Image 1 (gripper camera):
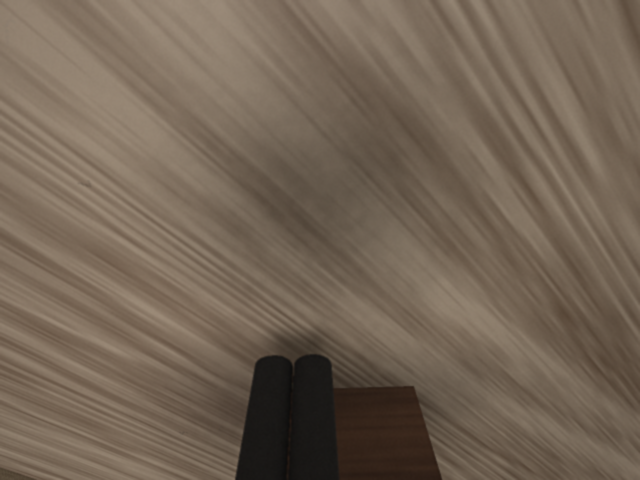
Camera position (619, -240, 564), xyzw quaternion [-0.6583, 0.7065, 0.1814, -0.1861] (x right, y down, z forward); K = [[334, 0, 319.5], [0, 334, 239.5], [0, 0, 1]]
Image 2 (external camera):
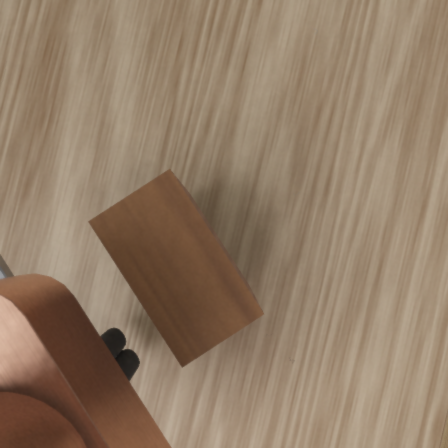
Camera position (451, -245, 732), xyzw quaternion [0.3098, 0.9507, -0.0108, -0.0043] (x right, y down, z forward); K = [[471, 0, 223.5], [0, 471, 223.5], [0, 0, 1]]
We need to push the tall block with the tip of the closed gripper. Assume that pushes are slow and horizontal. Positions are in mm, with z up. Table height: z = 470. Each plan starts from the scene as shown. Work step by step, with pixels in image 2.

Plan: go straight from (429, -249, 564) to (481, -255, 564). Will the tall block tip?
Center of mass: (187, 260)
Path: (268, 188) to (139, 258)
The push is 94 mm up, and the edge of the base is 17 mm past the center of mass.
Tipping takes table friction over about 0.2, and most tables have more.
Answer: Yes

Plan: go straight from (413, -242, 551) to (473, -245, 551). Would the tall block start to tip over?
Center of mass: (187, 260)
Path: (307, 182) to (178, 266)
The push is 81 mm up, and the edge of the base is 17 mm past the center of mass.
Tipping takes table friction over about 0.2, and most tables have more.
Answer: Yes
